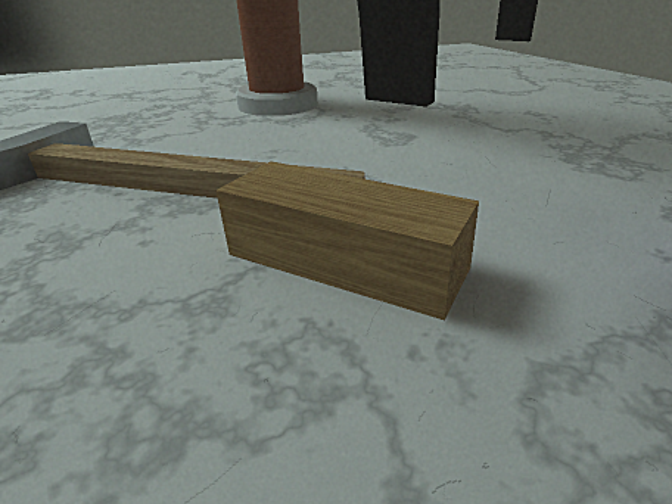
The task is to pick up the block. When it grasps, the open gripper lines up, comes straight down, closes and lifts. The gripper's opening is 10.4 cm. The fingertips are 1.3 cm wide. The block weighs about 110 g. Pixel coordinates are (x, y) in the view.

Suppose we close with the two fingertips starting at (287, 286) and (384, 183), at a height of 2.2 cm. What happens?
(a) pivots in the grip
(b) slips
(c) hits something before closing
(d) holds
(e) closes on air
d
